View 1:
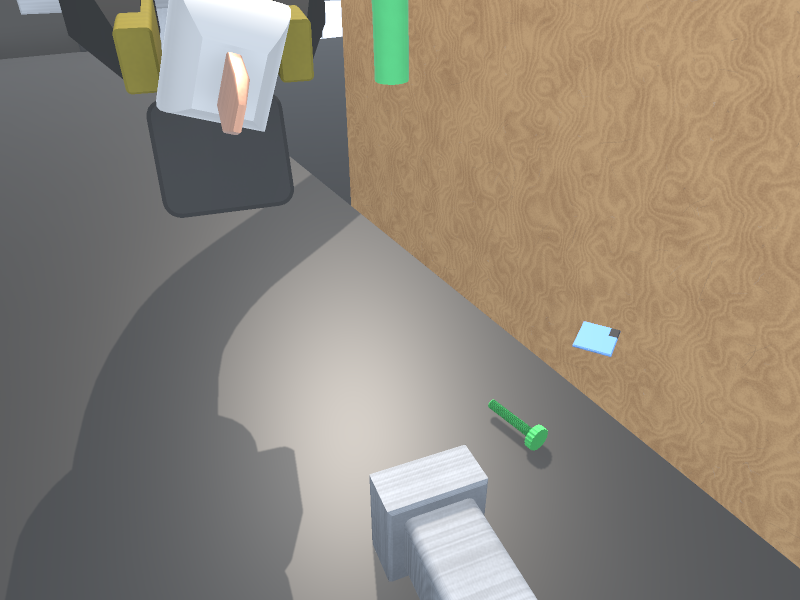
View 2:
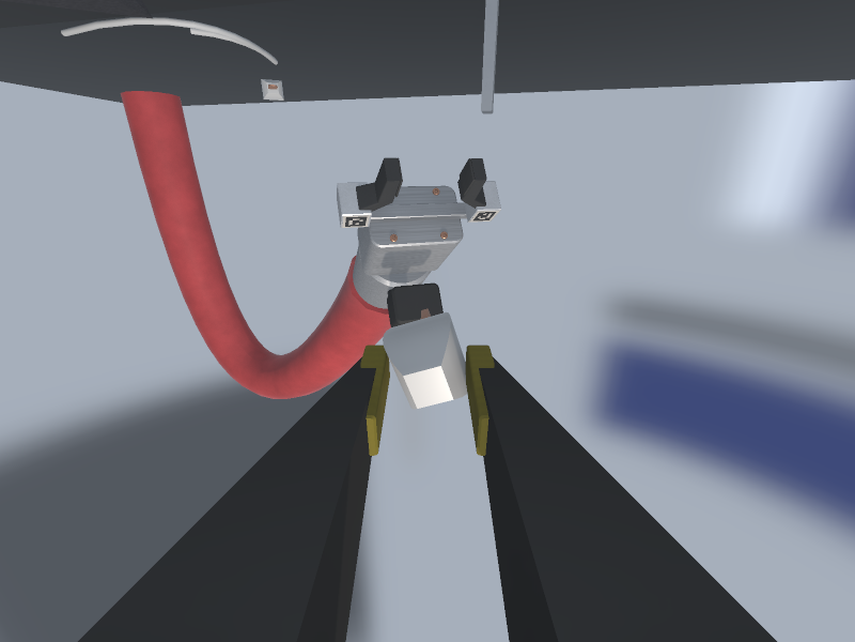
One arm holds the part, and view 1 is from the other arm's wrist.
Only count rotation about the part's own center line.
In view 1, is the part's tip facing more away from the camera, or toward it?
Toward
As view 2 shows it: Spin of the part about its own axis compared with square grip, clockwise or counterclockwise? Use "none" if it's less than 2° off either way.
Counterclockwise
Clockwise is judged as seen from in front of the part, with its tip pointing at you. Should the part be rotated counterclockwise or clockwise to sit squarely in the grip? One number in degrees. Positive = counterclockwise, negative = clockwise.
+18
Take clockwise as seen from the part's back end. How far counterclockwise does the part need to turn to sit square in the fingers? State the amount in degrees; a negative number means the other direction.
-18
